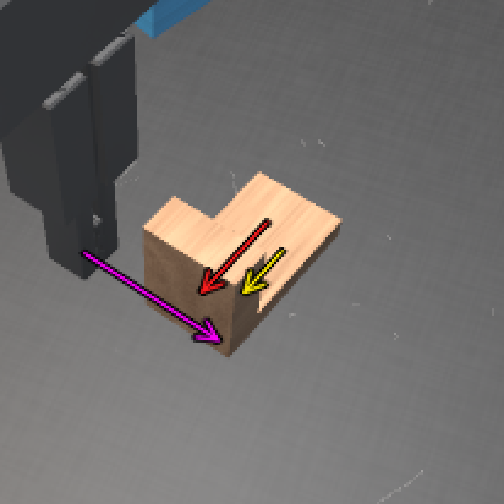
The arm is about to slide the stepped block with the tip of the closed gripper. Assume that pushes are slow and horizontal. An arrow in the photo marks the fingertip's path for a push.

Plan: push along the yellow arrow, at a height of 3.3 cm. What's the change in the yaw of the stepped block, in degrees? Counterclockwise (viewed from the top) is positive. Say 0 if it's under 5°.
-21
